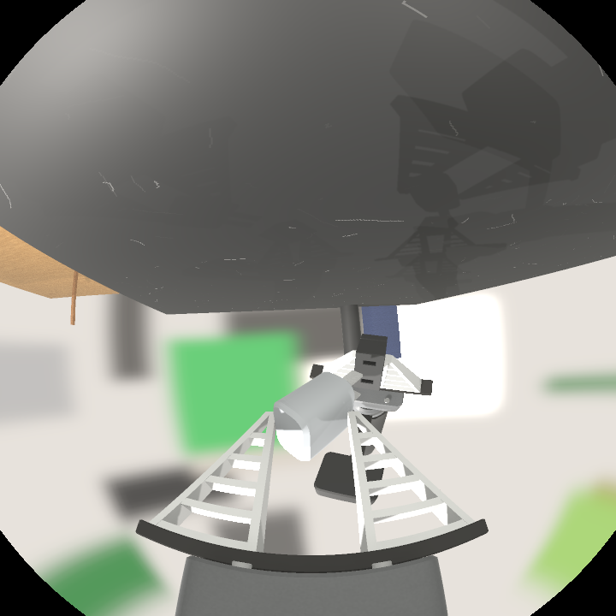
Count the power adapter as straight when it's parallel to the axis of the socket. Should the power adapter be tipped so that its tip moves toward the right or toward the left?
Its tip should move toward the left.

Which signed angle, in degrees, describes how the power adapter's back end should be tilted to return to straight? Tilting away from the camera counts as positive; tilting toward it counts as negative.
-4°

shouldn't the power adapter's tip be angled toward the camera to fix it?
no

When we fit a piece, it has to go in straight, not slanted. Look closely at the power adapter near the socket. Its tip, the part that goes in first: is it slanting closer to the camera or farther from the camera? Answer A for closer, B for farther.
A

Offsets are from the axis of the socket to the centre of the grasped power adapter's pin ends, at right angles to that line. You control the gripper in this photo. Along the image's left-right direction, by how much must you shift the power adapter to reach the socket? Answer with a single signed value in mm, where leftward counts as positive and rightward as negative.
-5 mm

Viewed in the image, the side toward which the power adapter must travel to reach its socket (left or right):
Right

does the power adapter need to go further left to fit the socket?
no
